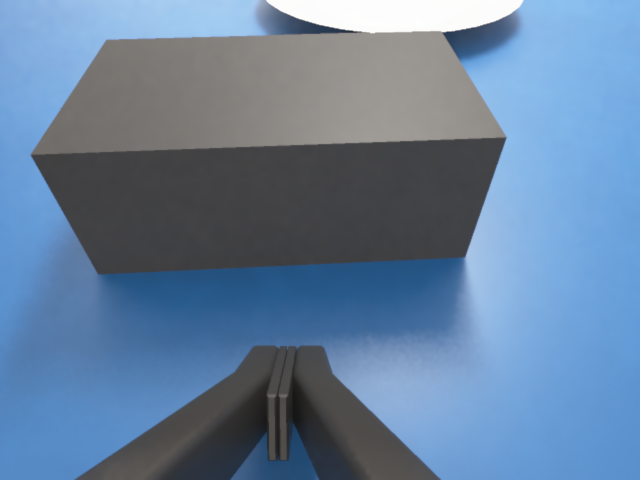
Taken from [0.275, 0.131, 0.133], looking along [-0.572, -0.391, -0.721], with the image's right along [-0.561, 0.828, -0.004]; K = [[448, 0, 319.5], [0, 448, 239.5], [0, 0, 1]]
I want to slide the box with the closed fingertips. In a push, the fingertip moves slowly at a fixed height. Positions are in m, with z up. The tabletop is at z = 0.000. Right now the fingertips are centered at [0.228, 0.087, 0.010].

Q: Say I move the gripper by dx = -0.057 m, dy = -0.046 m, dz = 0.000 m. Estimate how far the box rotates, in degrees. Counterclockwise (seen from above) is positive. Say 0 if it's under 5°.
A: 0
